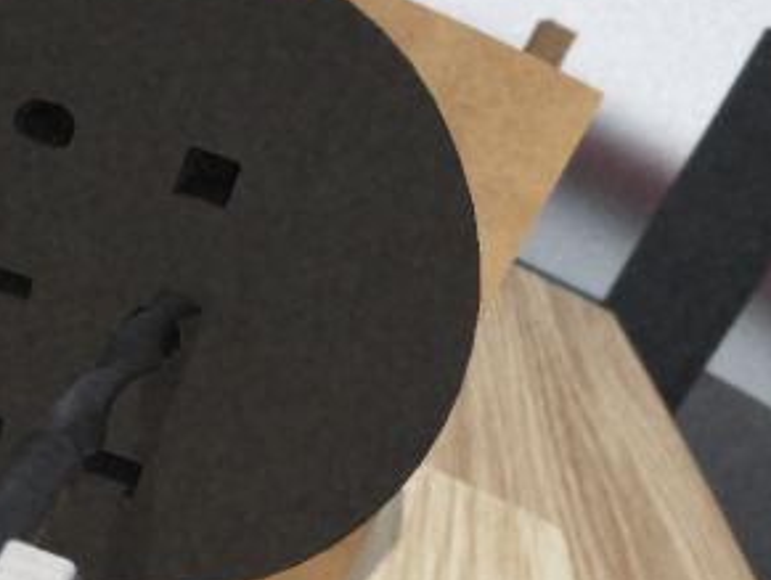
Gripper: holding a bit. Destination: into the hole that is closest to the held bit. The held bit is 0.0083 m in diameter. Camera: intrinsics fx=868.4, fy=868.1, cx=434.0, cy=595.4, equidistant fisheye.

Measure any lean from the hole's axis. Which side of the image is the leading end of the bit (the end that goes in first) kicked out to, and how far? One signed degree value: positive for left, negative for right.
-6°
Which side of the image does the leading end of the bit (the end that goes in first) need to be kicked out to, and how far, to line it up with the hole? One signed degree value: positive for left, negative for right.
6°
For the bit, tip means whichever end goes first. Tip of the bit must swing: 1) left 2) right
1
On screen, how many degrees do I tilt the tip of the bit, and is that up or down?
3°, down
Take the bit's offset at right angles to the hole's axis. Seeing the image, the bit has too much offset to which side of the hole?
The right
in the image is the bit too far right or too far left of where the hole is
too far right
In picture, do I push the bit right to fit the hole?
No
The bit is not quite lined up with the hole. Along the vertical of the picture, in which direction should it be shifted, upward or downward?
Downward
